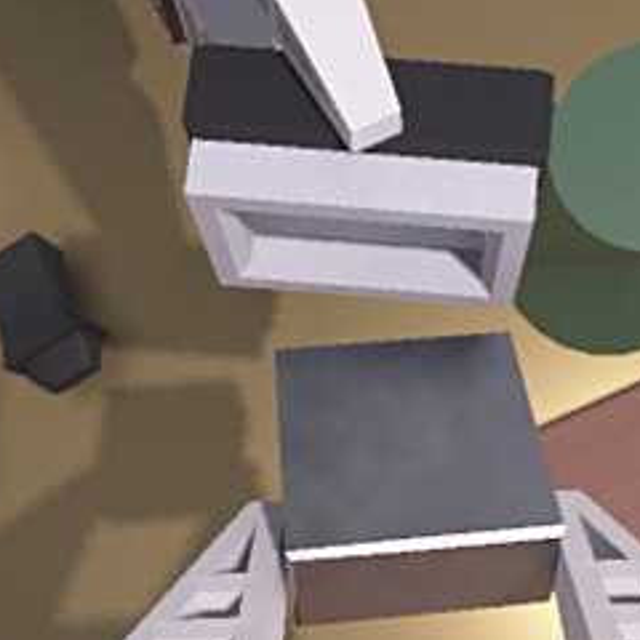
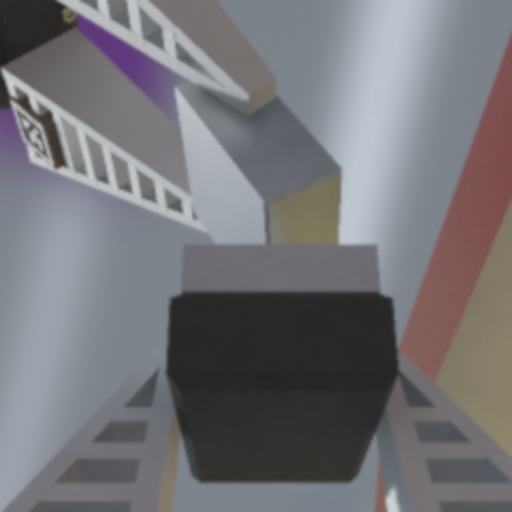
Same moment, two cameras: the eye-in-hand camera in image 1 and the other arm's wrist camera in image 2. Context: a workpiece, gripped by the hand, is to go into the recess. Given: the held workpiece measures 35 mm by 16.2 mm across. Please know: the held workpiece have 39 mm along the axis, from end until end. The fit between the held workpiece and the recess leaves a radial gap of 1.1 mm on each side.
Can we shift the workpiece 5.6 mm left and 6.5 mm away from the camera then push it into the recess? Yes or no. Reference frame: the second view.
No. That move goes the wrong way. Tilt the workpiece's rear end 28° right and 11° toward the camera, pivoting on its leading end. Move the workpiece 5.6 mm left and 6.5 mm toward the camera. Then slide it straight in.

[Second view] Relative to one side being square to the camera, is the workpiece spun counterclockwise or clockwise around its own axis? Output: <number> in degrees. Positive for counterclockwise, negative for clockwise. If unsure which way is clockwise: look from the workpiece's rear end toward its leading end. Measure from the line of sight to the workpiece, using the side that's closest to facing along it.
24

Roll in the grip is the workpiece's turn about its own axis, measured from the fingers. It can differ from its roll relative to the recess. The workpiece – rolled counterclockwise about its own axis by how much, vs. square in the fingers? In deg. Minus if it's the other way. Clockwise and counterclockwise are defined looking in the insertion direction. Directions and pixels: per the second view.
-1
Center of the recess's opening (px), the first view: (362, 256)
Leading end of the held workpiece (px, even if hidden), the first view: (393, 377)
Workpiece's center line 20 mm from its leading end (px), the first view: (408, 473)
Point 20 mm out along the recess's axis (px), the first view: (349, 380)
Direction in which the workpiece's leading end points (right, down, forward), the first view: [-0.11, -0.76, 0.64]
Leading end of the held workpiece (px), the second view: (305, 253)
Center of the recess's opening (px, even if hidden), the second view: (276, 316)
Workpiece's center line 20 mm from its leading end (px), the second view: (257, 191)
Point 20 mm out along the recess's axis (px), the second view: (275, 222)
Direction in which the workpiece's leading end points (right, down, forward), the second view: [0.47, 0.70, -0.54]
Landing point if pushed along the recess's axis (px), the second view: (307, 331)
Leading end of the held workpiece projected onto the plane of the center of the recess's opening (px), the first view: (402, 276)
